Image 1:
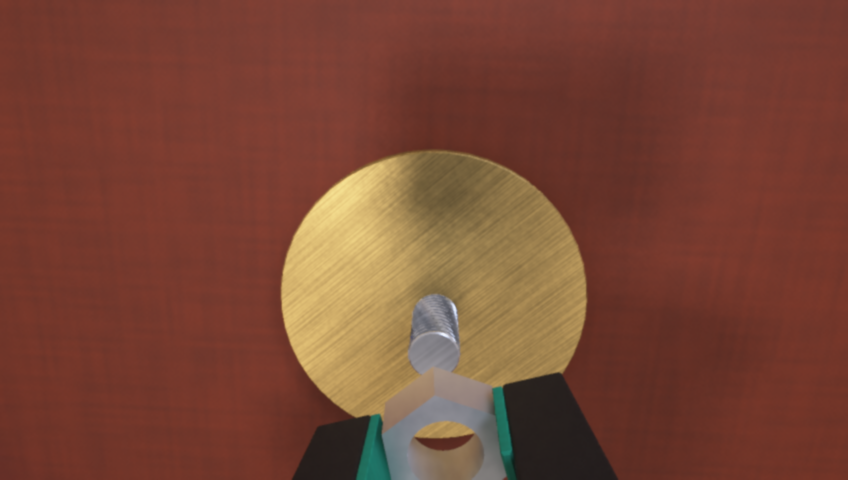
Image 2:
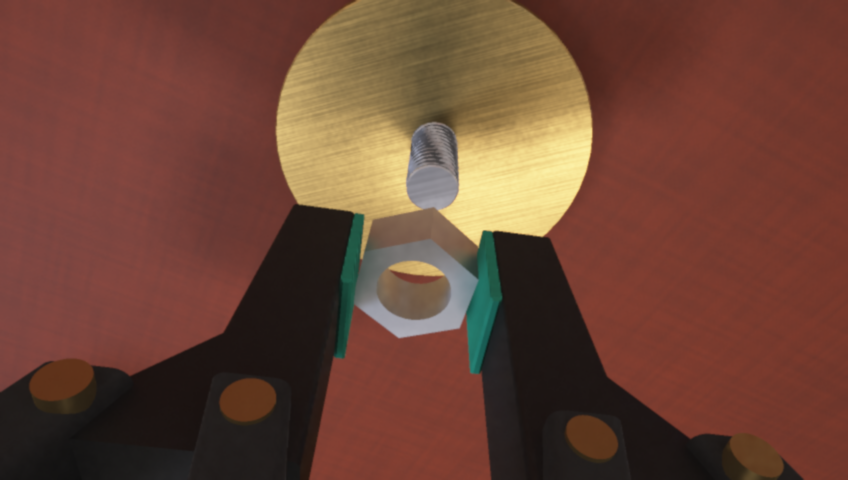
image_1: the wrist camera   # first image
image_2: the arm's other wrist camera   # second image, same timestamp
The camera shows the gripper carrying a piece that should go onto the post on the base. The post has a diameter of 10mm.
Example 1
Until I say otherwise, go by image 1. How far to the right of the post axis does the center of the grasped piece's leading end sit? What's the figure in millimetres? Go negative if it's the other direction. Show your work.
Leading end at (443, 420), post at (434, 356)
Gap along the axis ≈ 21.6 mm
Pushed straight on, it lands at (443, 354)
Its miss has a component of 8.9 px to the right
Scale that way ≈ 5.37 px/mm
Offset = 8.9 / 5.37 = 1.7 mm
=> 1.7
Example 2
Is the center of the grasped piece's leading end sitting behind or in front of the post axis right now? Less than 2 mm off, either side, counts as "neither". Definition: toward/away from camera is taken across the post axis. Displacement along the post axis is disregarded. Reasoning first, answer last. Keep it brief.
Image 1: leading end at (443, 420), post at (434, 356)
Image 2: leading end at (418, 256), post at (432, 189)
Let g be the gap along the axis, d the offset away from image 1's camera, and s the offset to the right in image 1
s ≈ 1.7 mm
In image 1 it looks 9.4 mm out along the axis: 0.45 g + 0.89 d - 0.01 s = 9.4
In image 2 it looks 10.2 mm out along the axis: 0.49 g - 0.81 d - 0.33 s = 10.2
Solving: g = 21.5 mm, d = -0.3 mm
=> neither
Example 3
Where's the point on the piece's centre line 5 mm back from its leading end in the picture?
(444, 440)
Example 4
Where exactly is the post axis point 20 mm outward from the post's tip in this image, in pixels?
(432, 416)
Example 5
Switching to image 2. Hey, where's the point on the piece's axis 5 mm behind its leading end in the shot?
(415, 276)
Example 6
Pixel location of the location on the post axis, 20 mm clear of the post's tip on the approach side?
(429, 252)
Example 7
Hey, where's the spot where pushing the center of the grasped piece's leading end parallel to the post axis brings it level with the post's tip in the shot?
(423, 187)
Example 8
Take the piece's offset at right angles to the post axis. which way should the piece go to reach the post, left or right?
right
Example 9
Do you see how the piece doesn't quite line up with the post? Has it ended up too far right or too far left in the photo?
It's ended up too far left.
